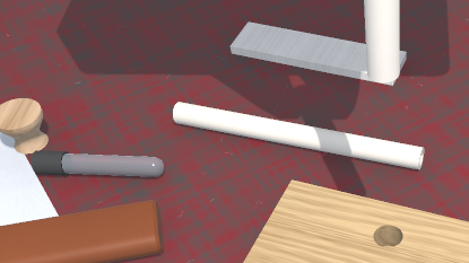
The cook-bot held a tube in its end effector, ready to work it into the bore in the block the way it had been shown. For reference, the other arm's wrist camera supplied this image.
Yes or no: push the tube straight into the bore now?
Yes. It's lined up and straight, so push it straight in.

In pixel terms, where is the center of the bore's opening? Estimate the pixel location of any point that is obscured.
(388, 236)

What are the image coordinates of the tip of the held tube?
(383, 72)

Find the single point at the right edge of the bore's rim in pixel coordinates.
(402, 235)

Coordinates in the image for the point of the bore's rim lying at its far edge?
(387, 225)

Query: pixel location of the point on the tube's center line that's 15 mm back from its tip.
(382, 27)

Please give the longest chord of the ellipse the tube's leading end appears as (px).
32 px

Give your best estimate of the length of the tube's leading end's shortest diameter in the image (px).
20 px

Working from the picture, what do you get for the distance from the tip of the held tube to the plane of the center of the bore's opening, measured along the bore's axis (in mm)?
72.8 mm

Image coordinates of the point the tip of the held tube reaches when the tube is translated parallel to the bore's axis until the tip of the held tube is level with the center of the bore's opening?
(387, 235)
